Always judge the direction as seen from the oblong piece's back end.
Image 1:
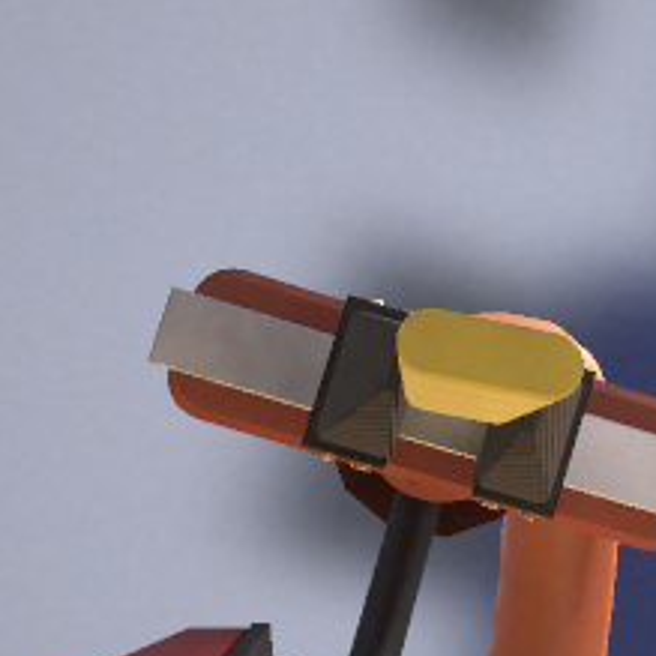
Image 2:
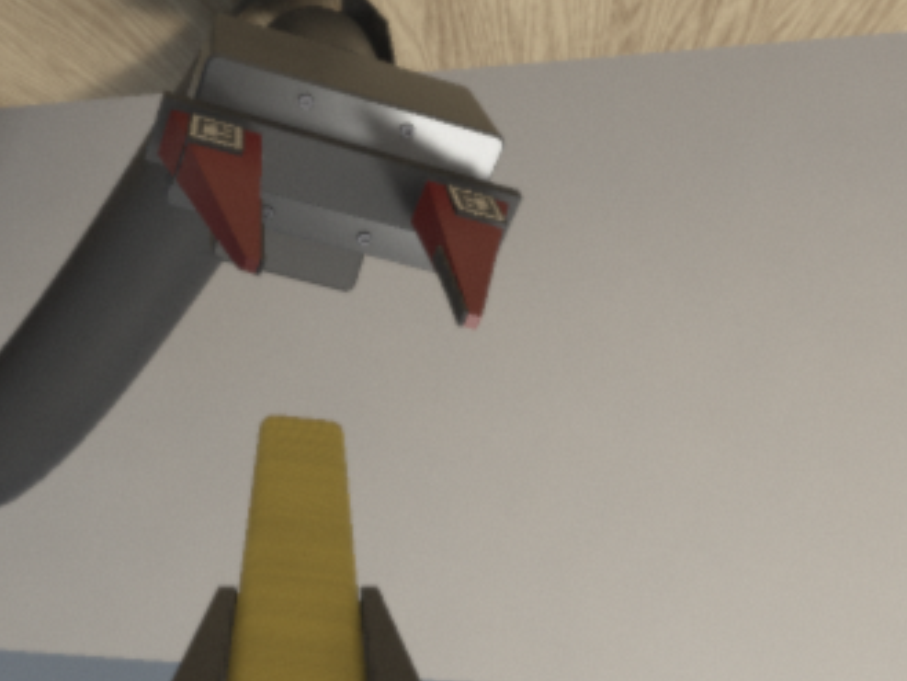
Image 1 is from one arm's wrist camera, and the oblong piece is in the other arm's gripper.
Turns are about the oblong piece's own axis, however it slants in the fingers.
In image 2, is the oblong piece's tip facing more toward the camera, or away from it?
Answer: Away
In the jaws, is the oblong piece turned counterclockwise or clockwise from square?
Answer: Clockwise
